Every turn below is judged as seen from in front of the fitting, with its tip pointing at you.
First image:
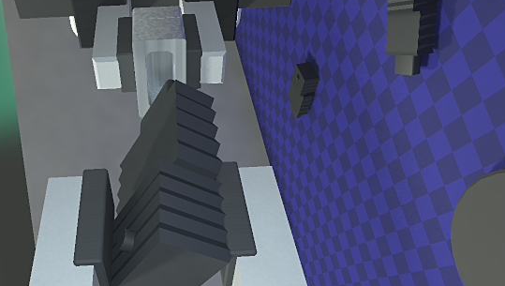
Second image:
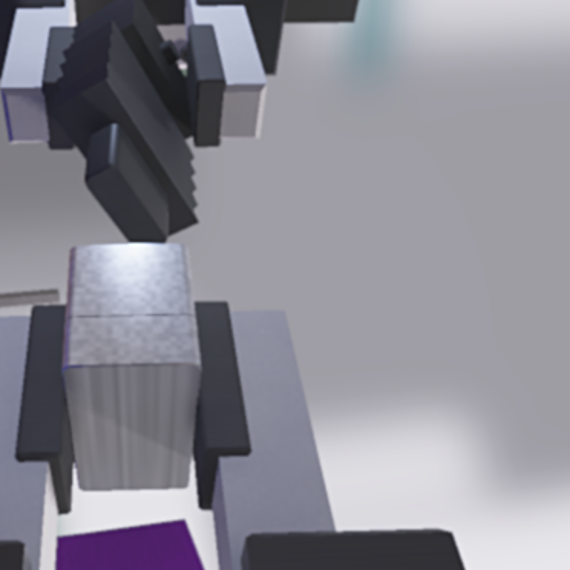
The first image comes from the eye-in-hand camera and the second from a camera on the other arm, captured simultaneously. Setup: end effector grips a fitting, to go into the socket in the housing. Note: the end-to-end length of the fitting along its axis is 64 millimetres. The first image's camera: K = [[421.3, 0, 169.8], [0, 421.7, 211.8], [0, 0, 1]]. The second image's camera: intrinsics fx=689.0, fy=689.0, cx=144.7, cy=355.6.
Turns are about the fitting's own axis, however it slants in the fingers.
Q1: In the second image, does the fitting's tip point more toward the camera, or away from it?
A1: Toward
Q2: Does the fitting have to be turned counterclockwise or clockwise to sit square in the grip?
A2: Clockwise
